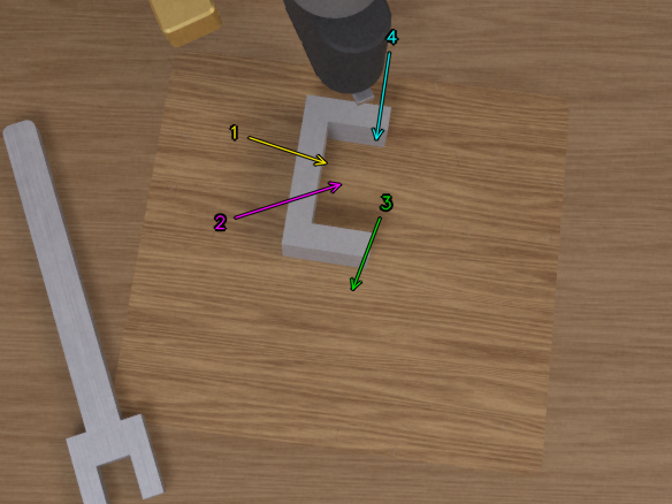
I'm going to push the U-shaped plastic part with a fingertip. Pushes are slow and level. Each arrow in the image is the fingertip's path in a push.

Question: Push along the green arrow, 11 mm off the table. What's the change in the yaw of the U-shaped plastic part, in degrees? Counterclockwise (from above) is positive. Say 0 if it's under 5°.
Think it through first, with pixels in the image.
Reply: The push goes from (379, 218) to (352, 289).
In the image, it goes mostly down.
The center of mass is at (325, 180).
The push's line passes right of the center of mass.
Pushing down, right of the center of mass, turns it clockwise.
Answer: -25
